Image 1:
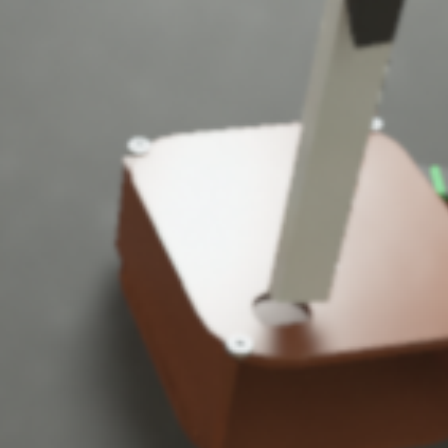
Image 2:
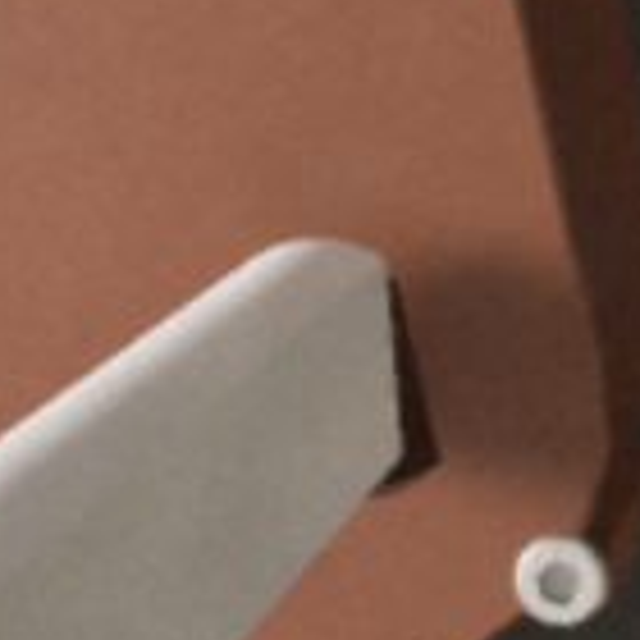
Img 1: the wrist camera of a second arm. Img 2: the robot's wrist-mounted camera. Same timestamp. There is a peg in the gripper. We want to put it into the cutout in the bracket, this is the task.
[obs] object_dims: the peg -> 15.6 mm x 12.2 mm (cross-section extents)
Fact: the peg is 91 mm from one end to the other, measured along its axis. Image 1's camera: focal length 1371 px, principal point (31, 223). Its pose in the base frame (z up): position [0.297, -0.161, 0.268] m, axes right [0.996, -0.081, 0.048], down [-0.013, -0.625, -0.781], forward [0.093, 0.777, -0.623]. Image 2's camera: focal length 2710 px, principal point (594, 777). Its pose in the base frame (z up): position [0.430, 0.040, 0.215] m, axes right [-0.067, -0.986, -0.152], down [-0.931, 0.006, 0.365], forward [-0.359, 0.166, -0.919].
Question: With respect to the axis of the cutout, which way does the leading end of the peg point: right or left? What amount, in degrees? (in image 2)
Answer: 0.0 degrees

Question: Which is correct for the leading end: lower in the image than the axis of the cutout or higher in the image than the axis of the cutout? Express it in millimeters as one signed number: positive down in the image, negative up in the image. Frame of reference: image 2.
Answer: -3.2

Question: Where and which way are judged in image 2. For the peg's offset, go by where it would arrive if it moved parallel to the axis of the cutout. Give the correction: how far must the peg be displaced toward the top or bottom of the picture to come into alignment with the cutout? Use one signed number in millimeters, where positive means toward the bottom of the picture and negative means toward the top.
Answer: +3.2 mm

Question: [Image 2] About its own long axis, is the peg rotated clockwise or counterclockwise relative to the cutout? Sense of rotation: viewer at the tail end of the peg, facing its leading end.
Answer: clockwise

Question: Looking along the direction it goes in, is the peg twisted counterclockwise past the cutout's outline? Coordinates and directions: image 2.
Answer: No.
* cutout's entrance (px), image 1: (281, 310)
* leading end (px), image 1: (298, 293)
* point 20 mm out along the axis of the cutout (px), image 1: (295, 249)
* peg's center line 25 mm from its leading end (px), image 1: (316, 214)
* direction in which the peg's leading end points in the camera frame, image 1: [-0.05, 0.78, 0.62]
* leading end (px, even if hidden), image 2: (328, 358)
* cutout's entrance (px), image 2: (354, 385)
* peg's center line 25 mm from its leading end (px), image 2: (220, 457)
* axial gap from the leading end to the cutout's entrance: 5.8 mm
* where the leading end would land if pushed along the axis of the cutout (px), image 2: (349, 338)
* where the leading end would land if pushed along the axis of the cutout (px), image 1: (294, 310)

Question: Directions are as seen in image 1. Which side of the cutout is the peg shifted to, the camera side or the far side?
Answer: The far side, 1.2 mm.
